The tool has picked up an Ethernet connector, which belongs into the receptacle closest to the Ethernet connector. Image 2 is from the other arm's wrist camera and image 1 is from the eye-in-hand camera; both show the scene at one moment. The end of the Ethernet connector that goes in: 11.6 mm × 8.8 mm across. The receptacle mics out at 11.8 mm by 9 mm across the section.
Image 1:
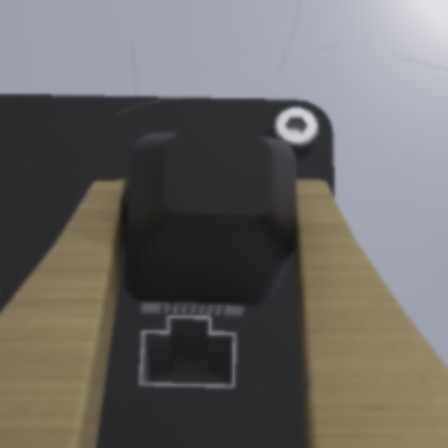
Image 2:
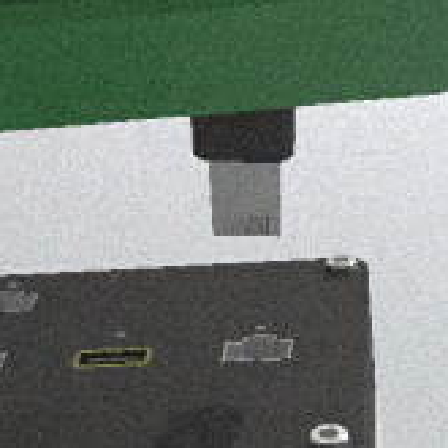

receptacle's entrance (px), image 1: (187, 358)
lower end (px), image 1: (192, 286)
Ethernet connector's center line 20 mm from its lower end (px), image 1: (204, 234)
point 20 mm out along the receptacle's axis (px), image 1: (184, 299)
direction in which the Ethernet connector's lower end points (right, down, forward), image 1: [-0.09, 0.45, 0.89]
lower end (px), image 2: (248, 227)
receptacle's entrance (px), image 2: (257, 350)
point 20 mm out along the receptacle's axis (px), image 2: (244, 248)
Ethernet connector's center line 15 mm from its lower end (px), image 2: (245, 145)
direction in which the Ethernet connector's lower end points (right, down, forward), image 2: [-0.02, 0.74, 0.67]
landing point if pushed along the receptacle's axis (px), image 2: (262, 350)
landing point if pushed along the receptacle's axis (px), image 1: (195, 357)
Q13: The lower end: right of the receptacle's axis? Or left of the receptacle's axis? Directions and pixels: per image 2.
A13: right
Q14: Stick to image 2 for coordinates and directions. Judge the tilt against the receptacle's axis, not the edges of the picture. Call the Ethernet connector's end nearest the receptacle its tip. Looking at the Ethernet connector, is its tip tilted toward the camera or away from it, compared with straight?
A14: away
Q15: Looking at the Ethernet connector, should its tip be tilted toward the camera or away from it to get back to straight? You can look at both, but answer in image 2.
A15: toward
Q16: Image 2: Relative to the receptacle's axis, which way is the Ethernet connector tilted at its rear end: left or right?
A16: right
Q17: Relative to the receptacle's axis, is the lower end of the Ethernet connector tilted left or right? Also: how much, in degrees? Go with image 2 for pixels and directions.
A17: left, 4°
